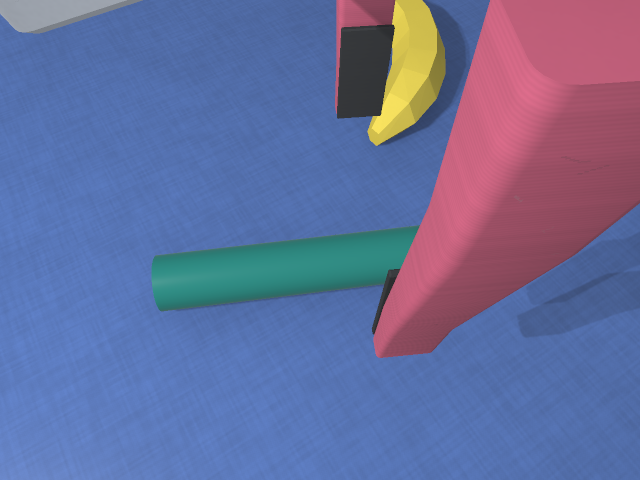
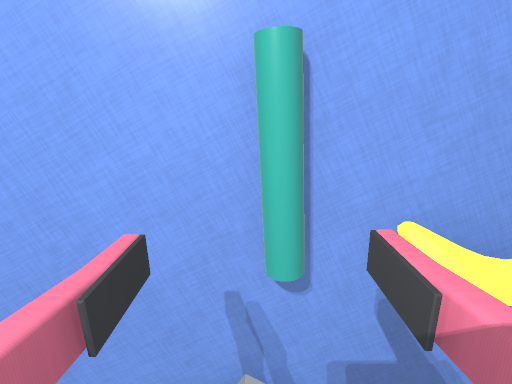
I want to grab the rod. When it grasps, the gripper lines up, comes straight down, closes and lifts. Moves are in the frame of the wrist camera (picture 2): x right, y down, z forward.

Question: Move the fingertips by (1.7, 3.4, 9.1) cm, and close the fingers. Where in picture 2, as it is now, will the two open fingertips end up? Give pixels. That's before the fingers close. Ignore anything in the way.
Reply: (218, 272) and (341, 269)

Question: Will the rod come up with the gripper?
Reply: Yes
